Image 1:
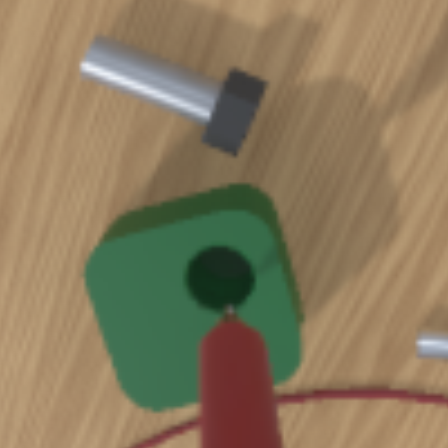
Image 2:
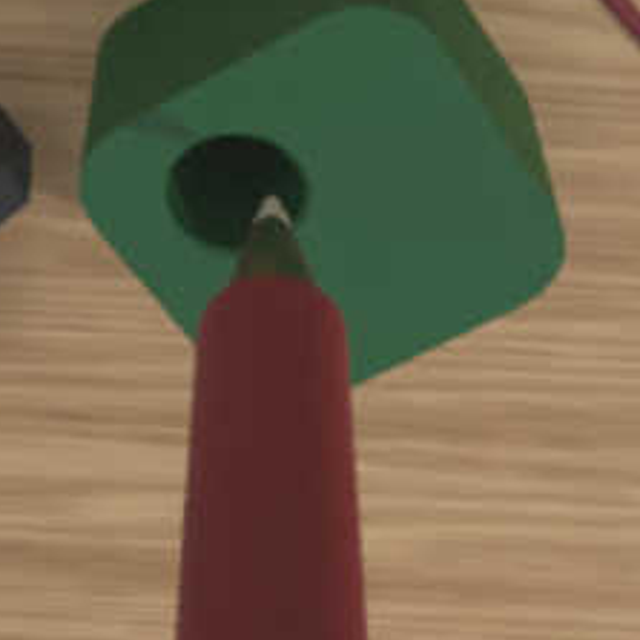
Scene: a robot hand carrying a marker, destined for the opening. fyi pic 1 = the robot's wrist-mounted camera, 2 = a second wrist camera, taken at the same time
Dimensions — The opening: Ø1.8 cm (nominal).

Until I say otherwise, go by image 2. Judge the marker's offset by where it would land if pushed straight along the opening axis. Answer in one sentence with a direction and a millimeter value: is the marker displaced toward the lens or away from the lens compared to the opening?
It is displaced 4 mm toward the lens.

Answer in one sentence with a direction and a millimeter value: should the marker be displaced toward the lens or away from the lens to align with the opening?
It should be displaced 4 mm away from the lens.

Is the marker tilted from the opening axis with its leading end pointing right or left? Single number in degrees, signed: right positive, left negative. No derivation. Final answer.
0.9

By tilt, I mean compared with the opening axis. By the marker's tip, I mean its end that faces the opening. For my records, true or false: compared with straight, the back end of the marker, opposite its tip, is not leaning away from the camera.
True
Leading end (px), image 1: (229, 309)
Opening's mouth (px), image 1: (220, 279)
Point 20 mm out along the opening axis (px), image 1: (214, 305)
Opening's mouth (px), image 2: (234, 196)
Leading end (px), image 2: (271, 202)
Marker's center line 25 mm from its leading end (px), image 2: (271, 315)
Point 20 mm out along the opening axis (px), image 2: (233, 295)
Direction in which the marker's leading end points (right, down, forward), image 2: [0.01, -0.42, 0.91]
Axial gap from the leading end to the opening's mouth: 7 mm
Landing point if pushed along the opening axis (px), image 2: (271, 168)
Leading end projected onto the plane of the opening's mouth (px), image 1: (230, 300)
